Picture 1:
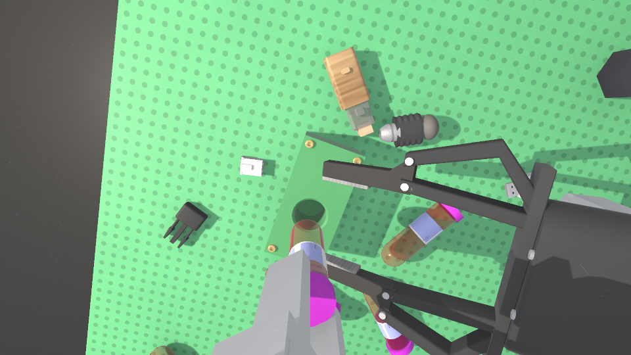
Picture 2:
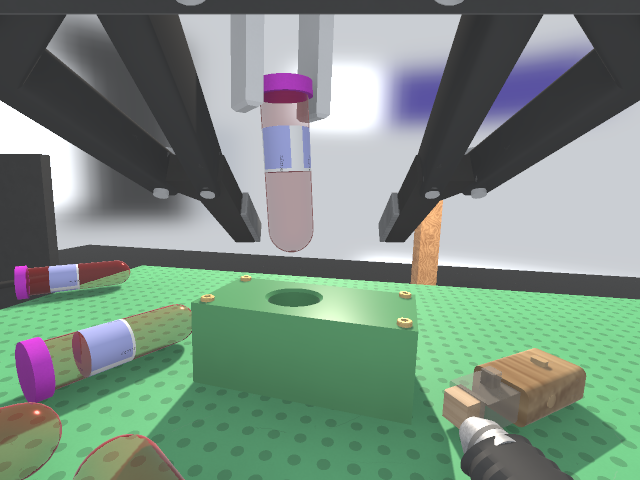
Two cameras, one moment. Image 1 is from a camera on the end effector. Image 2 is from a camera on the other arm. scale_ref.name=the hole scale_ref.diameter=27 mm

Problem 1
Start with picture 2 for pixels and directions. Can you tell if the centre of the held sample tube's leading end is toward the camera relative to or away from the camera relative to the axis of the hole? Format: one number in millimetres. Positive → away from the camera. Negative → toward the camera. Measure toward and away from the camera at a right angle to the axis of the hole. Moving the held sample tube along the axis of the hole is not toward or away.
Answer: 2.3
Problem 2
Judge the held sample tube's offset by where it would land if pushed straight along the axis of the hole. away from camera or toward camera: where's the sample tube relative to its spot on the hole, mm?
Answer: away from camera, 2.3 mm
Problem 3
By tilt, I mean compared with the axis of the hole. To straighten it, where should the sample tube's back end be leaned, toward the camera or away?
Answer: It should be leaned away from the camera.
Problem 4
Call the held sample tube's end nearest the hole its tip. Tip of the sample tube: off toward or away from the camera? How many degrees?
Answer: Away, 2°
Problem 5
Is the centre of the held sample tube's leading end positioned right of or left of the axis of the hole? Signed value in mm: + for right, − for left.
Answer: -1.4
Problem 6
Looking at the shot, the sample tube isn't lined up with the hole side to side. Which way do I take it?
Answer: Right
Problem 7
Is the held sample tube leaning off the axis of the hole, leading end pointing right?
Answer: yes
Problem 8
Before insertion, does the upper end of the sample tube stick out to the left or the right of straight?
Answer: left
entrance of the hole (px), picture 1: (310, 215)
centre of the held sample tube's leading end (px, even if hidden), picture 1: (306, 228)
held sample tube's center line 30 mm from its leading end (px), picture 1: (307, 249)
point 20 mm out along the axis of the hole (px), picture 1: (309, 224)
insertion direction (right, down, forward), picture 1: [0.00, -0.22, 0.97]
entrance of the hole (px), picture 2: (294, 296)
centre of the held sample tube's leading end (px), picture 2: (292, 251)
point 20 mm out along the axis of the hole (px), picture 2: (294, 259)
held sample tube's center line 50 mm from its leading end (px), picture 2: (287, 151)
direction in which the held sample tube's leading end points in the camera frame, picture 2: [0.04, 0.98, 0.18]
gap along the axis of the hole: 23.6 mm
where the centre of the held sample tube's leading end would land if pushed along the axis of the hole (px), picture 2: (291, 295)
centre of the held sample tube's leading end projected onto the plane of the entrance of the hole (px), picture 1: (307, 217)
